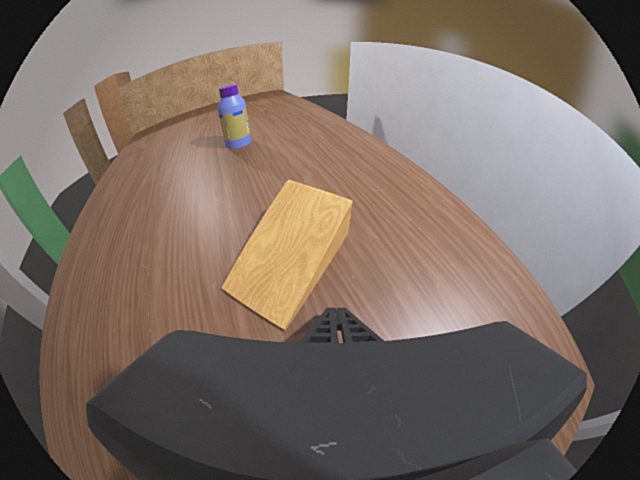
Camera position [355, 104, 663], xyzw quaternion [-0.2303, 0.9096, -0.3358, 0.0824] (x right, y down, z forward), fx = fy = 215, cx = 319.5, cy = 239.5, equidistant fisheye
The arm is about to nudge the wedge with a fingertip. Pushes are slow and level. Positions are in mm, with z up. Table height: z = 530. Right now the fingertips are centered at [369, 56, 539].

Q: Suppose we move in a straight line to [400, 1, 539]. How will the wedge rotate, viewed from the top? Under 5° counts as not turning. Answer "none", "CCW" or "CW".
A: CCW

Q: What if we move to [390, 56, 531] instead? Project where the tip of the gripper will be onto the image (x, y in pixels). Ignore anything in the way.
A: [307, 302]

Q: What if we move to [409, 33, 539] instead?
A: [300, 259]

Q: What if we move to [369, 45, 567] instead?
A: [349, 272]
